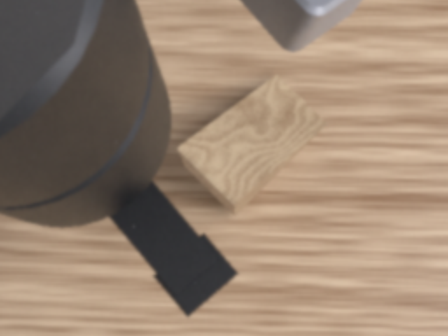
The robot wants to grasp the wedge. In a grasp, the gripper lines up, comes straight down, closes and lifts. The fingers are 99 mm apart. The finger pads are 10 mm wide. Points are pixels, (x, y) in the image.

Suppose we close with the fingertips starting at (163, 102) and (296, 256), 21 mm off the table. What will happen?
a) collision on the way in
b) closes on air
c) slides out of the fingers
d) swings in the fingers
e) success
e
